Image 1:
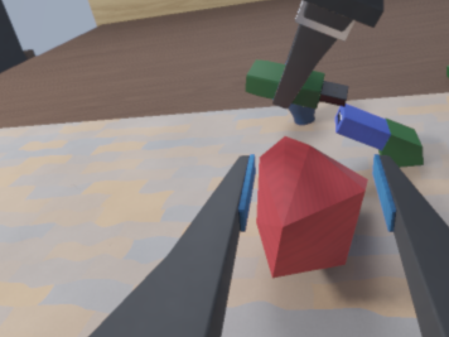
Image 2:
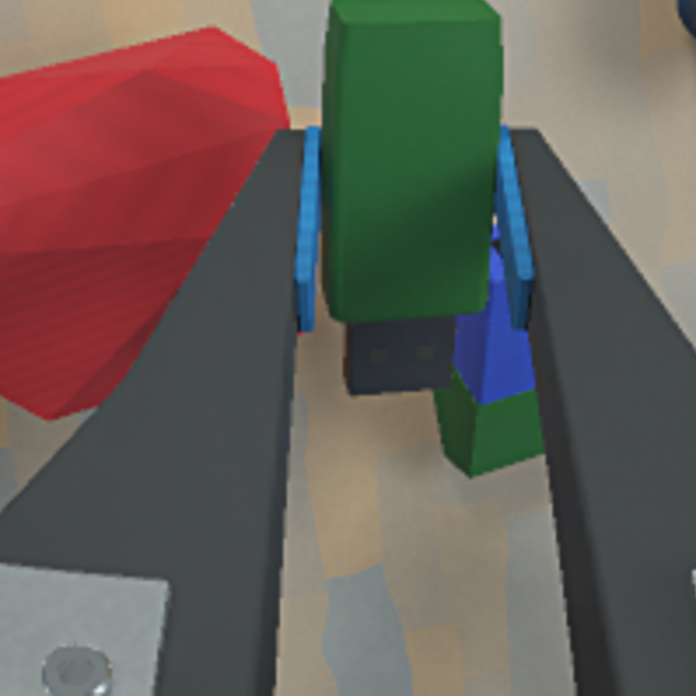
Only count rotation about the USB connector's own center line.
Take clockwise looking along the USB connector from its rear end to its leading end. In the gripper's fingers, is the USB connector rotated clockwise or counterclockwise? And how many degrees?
counterclockwise, 10.1 deg
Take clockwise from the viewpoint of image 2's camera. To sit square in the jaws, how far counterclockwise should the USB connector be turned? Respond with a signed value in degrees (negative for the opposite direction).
-10.1
